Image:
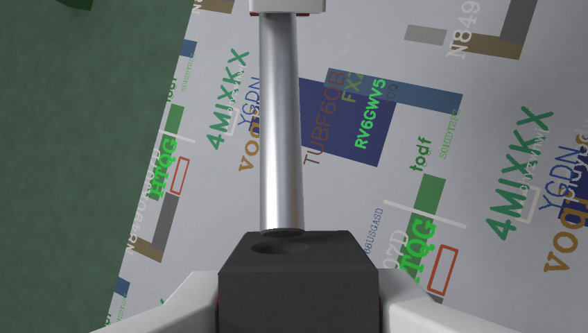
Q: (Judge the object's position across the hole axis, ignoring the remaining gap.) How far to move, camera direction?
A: 2.3 mm toward the camera.
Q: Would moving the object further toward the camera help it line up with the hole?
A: Yes
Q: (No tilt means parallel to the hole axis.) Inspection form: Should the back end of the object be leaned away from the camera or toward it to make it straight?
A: The back end should be leaned 21° toward the camera.
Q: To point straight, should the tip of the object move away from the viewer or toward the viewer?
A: away
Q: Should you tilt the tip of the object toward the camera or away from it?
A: away
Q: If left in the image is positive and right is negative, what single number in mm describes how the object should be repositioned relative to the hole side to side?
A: +0.7 mm
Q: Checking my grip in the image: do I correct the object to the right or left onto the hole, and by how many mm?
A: Left, 0.7 mm
